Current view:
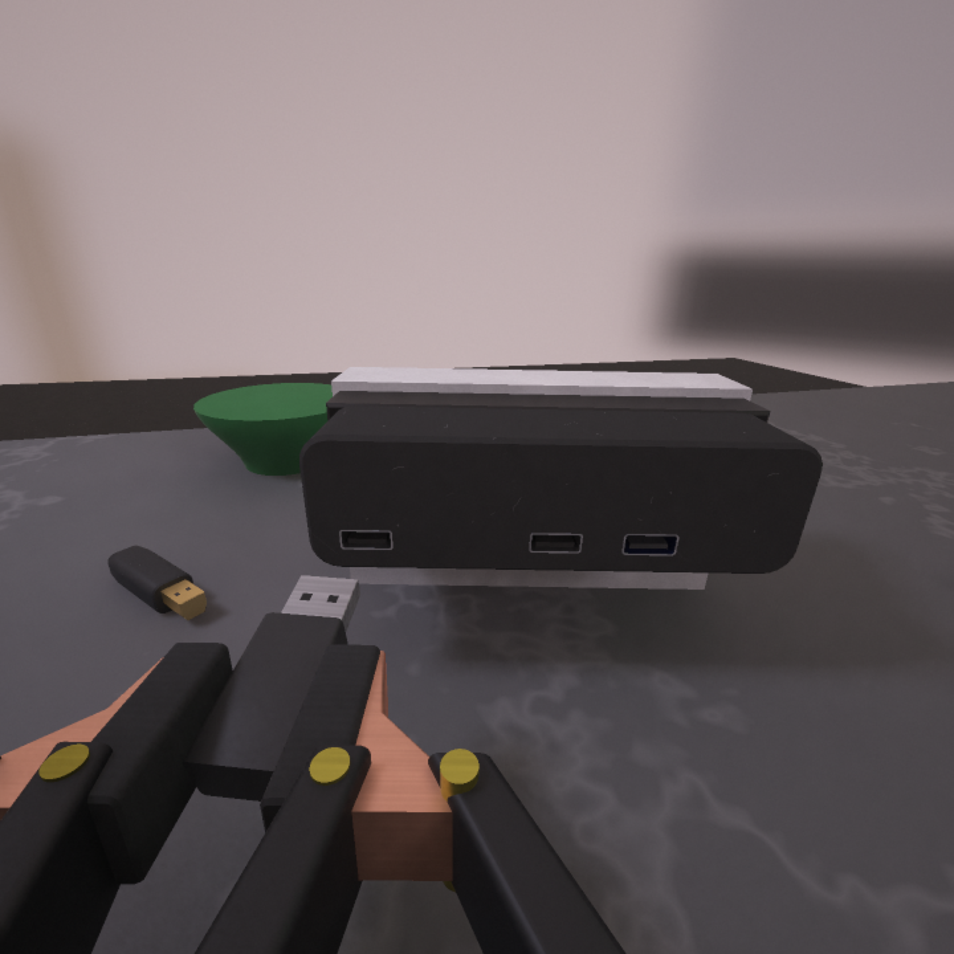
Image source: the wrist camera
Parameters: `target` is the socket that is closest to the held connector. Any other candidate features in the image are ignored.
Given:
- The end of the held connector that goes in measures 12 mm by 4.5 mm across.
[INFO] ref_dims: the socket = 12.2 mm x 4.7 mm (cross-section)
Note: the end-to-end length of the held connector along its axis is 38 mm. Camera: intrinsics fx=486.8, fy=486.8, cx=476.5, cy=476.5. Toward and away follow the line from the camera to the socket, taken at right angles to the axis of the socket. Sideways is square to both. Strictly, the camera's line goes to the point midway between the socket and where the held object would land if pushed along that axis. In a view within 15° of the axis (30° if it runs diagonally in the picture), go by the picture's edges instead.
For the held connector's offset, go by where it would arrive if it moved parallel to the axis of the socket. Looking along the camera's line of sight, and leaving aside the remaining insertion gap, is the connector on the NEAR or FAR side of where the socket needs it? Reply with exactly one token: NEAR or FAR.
NEAR

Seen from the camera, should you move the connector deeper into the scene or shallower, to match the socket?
Deeper

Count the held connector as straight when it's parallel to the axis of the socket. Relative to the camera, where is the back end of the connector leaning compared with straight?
Away from the camera

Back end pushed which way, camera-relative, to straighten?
Toward the camera.

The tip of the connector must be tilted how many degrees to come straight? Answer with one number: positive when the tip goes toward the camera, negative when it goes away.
-12°

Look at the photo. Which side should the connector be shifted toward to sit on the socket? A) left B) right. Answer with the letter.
B
